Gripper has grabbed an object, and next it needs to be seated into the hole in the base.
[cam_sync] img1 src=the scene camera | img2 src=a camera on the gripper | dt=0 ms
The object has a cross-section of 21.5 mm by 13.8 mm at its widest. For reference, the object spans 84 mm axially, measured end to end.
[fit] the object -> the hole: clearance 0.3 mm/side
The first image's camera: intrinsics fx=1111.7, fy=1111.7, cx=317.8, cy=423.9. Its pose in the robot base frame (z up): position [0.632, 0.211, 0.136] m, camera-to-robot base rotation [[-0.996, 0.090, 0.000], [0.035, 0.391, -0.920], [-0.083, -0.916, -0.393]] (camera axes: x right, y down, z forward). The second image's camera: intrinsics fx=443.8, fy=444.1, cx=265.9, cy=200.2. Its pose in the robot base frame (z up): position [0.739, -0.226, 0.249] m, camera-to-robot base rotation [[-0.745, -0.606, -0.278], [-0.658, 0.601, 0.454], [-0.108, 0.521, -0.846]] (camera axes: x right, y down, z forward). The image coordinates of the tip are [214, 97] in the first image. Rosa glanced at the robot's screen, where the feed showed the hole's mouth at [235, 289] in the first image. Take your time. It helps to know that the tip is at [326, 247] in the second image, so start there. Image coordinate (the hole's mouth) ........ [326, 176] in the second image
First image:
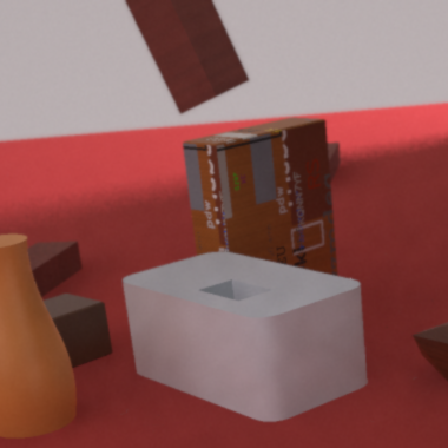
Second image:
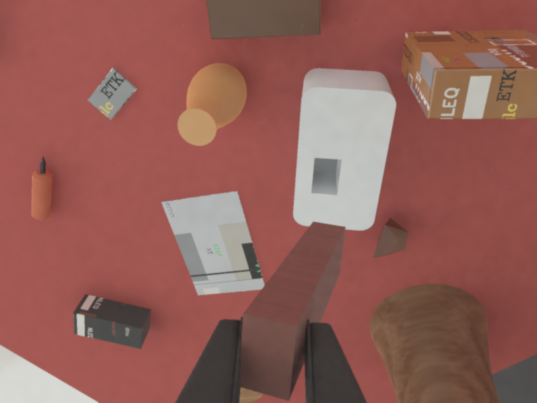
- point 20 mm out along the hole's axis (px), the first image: [228, 230]
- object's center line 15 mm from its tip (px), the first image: [192, 51]
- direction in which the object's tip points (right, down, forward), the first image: [0.42, 0.86, 0.29]
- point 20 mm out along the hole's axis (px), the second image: [326, 195]
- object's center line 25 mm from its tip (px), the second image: [314, 269]
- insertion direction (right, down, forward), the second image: [0.11, -0.52, 0.85]
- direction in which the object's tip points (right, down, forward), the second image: [0.31, -0.23, 0.92]
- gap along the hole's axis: 0.062 m
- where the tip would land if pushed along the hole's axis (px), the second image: [325, 178]
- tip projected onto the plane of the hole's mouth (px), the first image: [236, 290]
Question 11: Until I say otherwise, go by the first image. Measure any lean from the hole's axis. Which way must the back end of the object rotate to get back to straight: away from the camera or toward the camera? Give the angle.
Toward the camera, 6.3°
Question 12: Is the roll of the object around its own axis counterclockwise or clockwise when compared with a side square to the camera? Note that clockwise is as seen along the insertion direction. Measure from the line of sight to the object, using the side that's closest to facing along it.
counterclockwise
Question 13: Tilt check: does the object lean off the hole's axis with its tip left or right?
right
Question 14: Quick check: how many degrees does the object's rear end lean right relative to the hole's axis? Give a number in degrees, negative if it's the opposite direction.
-19.8
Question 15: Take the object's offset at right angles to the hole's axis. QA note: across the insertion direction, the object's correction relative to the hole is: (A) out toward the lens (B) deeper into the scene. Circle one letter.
B
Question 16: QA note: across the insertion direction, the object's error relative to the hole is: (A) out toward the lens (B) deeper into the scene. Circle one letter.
A
